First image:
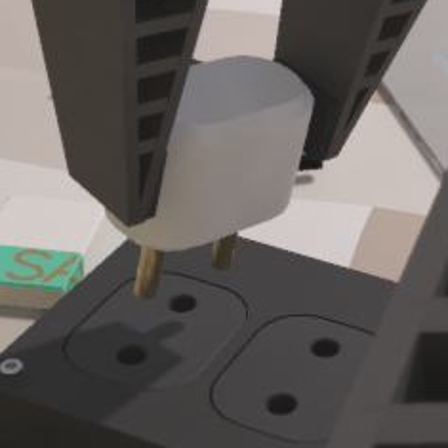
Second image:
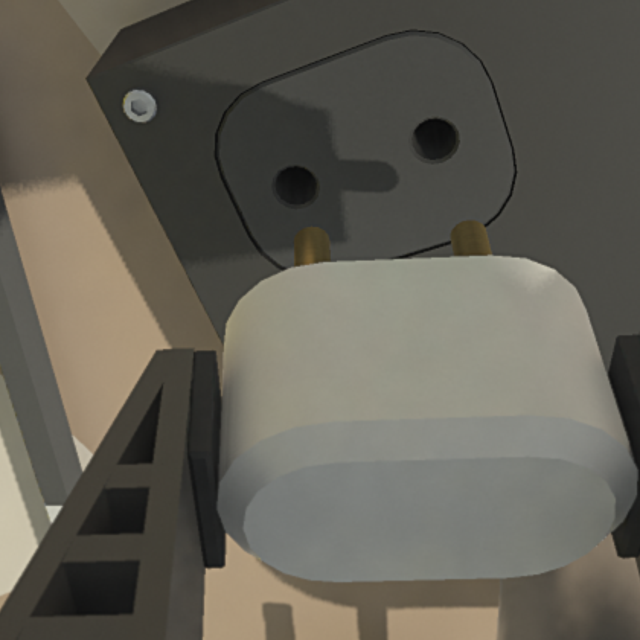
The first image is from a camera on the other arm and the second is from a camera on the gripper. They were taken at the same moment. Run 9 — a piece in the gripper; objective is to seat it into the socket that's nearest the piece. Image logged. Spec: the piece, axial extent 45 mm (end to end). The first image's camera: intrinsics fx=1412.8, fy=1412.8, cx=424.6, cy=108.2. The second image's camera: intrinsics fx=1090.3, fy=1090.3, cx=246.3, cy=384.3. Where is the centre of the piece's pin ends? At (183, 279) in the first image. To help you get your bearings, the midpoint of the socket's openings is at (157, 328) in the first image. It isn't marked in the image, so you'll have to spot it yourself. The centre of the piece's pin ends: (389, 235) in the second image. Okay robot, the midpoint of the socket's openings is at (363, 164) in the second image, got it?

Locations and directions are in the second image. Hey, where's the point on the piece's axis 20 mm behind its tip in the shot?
(403, 345)

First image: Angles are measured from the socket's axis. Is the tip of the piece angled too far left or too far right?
Too far left

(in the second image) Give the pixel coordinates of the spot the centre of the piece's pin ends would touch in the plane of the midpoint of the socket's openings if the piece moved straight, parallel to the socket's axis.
(392, 191)

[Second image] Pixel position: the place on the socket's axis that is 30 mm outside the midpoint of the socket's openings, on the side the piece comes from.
(349, 282)

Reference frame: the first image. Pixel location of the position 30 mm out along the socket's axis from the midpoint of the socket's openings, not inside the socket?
(153, 202)

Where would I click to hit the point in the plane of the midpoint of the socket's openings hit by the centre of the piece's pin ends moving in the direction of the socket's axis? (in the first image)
(184, 328)

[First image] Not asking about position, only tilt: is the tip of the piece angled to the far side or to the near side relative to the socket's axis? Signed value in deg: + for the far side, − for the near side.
3

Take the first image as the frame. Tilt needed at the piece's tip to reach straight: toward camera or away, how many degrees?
Toward, 3°

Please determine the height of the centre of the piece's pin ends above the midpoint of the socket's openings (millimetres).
12.2 mm

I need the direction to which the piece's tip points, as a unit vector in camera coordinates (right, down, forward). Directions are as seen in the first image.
[-0.25, 0.84, 0.48]

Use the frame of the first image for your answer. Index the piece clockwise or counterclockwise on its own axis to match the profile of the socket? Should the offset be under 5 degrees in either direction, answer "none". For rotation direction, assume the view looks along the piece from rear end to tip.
Counterclockwise

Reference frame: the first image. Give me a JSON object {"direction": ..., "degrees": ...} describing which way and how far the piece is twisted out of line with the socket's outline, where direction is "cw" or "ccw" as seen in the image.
{"direction": "cw", "degrees": 21}
